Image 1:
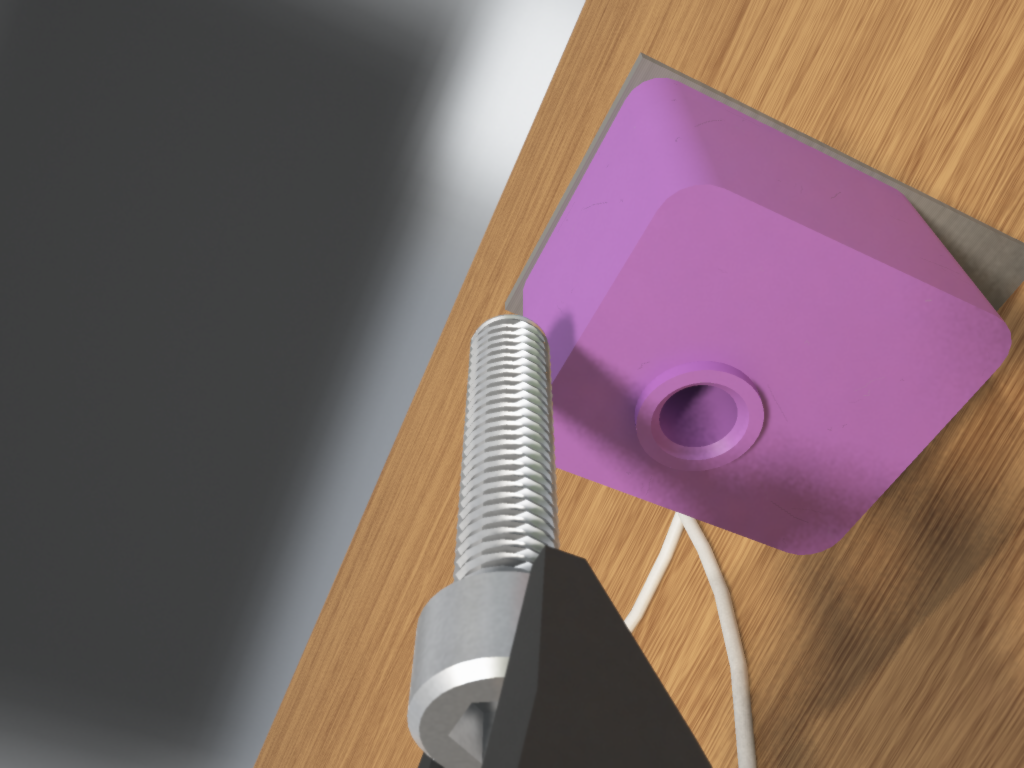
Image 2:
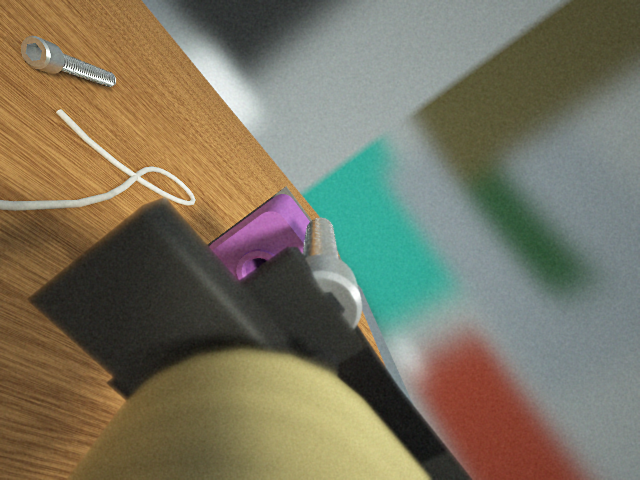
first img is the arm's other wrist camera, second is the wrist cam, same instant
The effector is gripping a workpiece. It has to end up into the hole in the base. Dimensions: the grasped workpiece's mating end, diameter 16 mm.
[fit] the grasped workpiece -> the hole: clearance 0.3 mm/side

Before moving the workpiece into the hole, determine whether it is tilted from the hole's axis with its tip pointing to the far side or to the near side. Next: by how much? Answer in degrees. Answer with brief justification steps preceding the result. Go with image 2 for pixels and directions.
Tip at (319, 230)
50 mm back along its center line: (320, 263)
If it were straight, that would be at (319, 263)
The difference has a component of 0.4 px to the near side
At about 2.25 px/mm, that's 0.4 / 2.25 = 0.2 mm
Its back end leans asin(0.2 / 50) = 0° that way
=> 0°
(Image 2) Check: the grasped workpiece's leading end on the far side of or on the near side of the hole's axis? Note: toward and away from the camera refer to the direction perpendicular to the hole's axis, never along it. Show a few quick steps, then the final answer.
Image 2: tip at (319, 230), hole at (259, 272)
Image 1: tip at (509, 346), hole at (699, 422)
Let g be the gap along the axis, d the offset away from image 2's camera, and s the offset to the right in image 2
s ≈ 27.5 mm
In image 2 it looks -35.0 mm out along the axis: 0.43 g + 0.89 d - 0.15 s = -35.0
In image 1 it looks -23.7 mm out along the axis: 0.63 g + 0.07 d - 0.78 s = -23.7
Solving: g = 0.3 mm, d = -34.8 mm
=> Near side
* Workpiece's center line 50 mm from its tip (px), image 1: (507, 518)
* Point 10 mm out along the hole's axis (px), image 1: (707, 452)
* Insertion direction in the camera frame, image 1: [0.00, -0.57, 0.82]
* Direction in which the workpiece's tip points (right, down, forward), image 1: [0.00, -0.57, 0.82]
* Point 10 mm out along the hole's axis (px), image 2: (255, 279)
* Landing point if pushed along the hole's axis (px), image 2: (319, 230)
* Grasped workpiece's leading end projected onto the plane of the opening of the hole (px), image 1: (509, 345)
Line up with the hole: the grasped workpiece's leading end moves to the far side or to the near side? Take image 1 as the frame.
Far side
